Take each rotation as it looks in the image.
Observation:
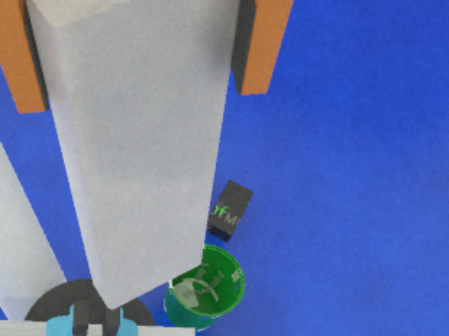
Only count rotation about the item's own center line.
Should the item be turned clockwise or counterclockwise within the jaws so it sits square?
clockwise

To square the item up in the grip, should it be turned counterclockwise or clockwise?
clockwise
